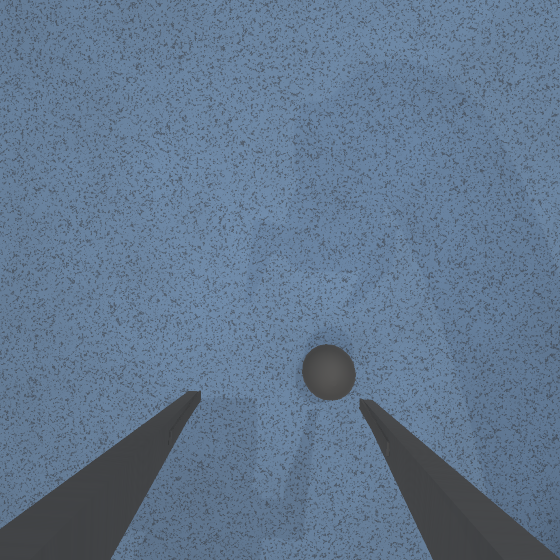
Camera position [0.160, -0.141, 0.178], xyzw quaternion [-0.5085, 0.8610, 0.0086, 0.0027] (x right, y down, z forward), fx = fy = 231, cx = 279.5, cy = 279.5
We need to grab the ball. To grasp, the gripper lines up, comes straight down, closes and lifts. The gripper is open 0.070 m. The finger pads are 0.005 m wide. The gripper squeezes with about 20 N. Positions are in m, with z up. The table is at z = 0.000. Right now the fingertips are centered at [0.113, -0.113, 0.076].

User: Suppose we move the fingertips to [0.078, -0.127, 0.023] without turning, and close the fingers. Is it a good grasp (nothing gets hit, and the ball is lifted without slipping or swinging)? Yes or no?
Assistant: No

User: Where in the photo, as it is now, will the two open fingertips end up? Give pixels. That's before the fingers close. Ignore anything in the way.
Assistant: [272, 391] and [376, 396]
